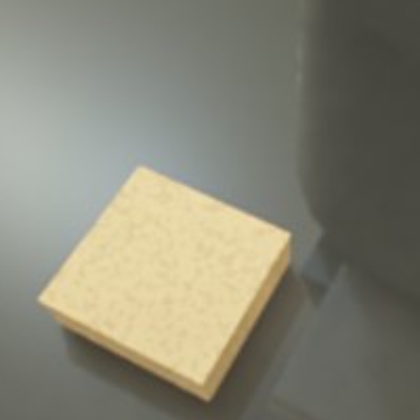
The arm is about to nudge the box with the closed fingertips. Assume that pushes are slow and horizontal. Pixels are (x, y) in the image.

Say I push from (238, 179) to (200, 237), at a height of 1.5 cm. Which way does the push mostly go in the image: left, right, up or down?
down

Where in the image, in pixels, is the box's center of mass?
(173, 279)

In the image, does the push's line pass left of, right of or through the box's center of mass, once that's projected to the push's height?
Through it

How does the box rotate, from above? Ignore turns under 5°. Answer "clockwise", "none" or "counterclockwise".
none
